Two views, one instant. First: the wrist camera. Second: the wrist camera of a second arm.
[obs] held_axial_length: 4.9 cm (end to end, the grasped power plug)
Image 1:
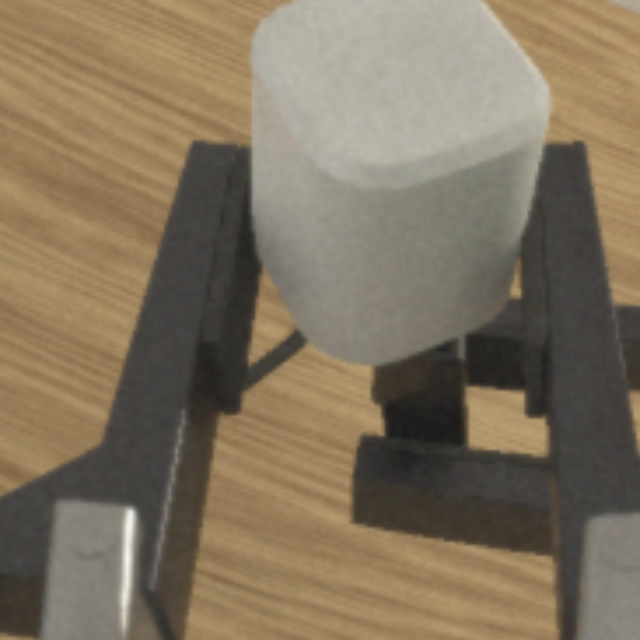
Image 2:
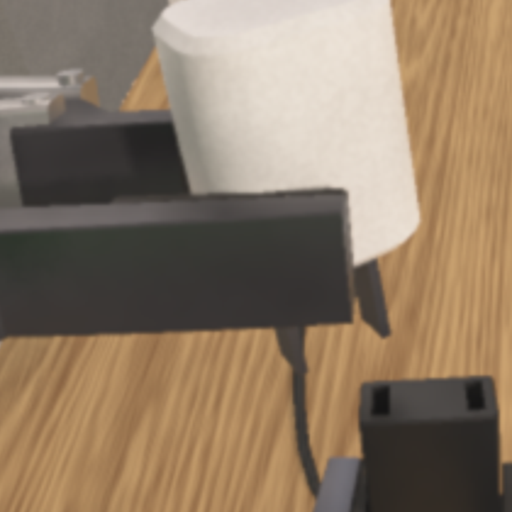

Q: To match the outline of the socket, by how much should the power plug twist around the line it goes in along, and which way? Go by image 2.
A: Clockwise, 29°.

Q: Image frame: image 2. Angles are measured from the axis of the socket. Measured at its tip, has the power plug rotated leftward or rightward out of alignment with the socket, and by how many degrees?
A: Rightward, 5°

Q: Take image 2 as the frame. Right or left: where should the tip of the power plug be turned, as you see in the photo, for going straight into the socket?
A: left

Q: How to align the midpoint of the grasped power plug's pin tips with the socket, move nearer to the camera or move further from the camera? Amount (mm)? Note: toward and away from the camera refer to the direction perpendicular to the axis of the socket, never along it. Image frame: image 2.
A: 5.8 mm nearer

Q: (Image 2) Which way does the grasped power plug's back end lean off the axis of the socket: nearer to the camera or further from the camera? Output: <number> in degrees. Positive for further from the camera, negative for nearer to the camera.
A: -7

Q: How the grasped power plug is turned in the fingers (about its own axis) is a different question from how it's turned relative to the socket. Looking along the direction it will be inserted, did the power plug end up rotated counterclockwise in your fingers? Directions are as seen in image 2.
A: Yes
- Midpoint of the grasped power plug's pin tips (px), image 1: (372, 352)
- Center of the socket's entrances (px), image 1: (420, 305)
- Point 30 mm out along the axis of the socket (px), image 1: (408, 133)
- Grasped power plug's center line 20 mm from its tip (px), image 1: (382, 252)
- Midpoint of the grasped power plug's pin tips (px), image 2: (336, 346)
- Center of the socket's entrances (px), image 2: (427, 397)
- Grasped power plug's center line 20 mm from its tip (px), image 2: (308, 220)
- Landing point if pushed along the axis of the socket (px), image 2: (340, 381)
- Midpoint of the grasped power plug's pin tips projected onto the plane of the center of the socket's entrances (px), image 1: (375, 381)

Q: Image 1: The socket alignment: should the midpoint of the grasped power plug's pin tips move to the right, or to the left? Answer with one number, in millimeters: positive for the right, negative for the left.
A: +6.3

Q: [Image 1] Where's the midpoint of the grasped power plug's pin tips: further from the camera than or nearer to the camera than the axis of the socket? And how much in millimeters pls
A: 11.5 mm nearer

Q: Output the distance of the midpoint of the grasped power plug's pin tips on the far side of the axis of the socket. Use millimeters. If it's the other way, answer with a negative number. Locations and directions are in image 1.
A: -11.5

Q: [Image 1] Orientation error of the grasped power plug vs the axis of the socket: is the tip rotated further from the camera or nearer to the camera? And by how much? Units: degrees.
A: 5° further
